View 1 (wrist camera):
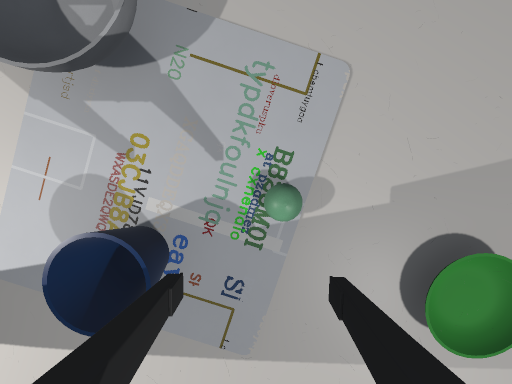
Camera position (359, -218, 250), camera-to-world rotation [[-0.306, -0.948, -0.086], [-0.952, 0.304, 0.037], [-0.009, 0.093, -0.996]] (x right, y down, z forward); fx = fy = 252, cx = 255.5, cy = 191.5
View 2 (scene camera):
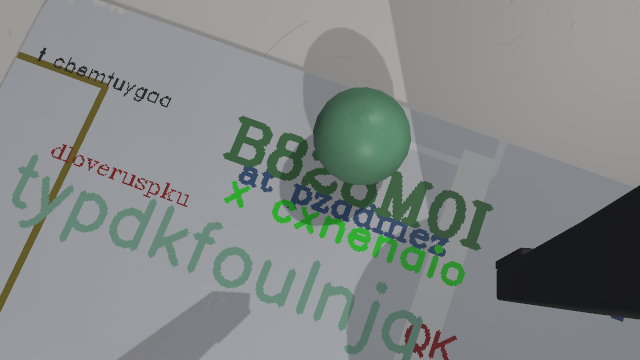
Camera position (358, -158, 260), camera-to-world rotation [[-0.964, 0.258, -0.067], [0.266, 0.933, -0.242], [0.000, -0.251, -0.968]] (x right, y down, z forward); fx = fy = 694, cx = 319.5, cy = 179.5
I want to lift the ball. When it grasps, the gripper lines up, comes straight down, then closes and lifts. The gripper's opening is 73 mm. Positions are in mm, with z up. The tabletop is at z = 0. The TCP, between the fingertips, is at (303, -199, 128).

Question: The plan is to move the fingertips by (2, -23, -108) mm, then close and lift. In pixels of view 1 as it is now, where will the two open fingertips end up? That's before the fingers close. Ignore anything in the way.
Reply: (240, 222) and (319, 224)

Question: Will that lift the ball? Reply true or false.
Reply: false

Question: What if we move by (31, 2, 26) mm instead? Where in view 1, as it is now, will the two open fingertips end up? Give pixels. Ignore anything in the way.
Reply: (134, 243) and (321, 247)

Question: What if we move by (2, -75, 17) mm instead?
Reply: (335, 247) and (508, 251)

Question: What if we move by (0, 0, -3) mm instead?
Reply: (185, 282) and (327, 285)
